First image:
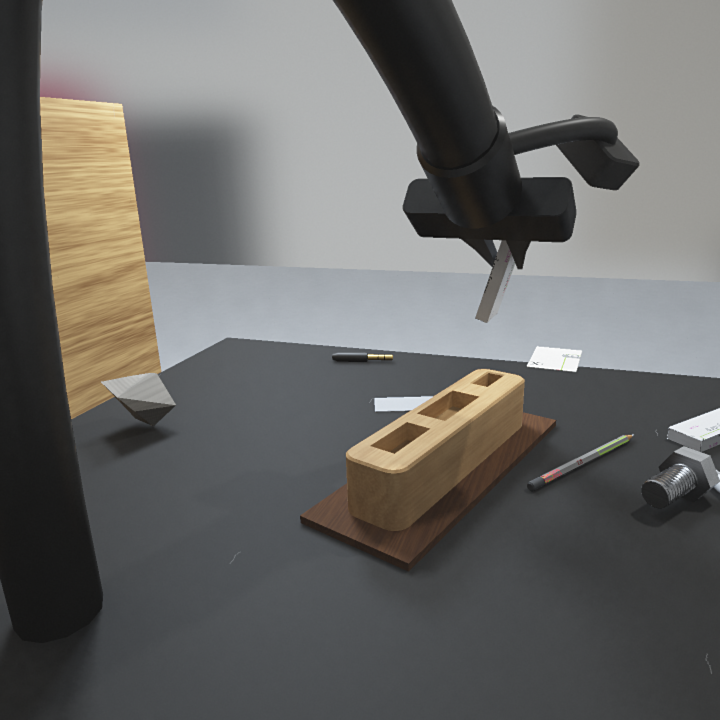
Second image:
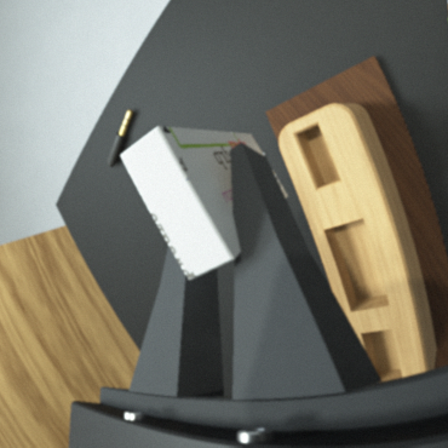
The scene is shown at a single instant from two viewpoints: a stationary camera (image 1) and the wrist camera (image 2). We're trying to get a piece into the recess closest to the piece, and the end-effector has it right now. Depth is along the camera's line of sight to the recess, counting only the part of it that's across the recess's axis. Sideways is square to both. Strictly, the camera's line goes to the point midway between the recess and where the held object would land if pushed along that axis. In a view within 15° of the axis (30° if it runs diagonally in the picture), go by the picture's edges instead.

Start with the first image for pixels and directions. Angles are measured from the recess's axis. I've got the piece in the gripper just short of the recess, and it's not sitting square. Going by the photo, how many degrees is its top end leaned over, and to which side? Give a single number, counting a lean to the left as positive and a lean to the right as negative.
-16°

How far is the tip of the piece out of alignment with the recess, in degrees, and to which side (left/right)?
16 degrees, left

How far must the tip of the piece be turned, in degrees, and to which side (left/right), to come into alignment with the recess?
16 degrees, right

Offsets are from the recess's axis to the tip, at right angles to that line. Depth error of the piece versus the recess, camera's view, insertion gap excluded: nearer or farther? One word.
farther

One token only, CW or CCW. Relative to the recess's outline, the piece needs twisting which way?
CW

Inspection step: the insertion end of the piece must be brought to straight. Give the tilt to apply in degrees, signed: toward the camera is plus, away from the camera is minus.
8°

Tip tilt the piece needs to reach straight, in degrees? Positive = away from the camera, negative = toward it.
-8°

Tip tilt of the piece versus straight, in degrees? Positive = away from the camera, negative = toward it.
+8°

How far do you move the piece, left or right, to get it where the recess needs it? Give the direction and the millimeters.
3.2 mm right

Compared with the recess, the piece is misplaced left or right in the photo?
Left

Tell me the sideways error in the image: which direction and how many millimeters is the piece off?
Left, 3.2 mm
